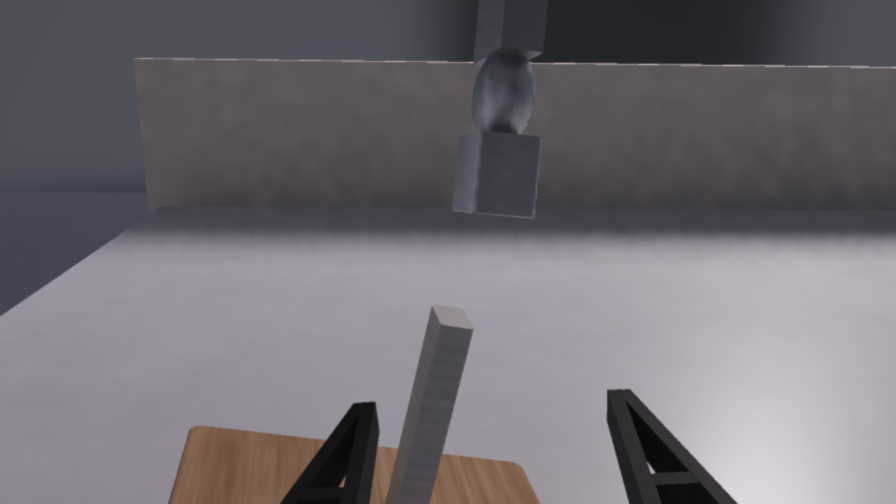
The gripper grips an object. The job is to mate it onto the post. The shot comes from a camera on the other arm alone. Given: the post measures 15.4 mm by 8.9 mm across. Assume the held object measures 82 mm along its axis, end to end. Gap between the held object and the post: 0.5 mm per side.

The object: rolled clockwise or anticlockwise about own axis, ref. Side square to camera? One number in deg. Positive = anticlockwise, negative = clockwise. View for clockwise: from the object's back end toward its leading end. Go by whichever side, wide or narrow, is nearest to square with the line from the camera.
15.5
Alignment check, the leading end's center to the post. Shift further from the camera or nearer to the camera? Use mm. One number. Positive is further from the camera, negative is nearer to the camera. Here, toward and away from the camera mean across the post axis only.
5
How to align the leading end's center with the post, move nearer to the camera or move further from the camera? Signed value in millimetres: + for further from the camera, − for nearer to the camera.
5
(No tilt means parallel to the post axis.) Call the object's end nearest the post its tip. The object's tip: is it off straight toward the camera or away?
Toward, by 9.4°.
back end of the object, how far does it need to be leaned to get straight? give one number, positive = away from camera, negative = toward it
-9.4°
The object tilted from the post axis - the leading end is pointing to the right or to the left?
Right
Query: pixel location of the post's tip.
[452, 316]
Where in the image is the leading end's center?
[491, 214]
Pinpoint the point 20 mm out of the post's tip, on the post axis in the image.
[470, 243]
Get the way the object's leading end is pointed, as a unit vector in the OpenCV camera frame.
[-0.09, 0.99, 0.08]
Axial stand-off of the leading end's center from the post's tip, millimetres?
29 mm
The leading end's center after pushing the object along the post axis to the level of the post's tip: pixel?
[463, 325]
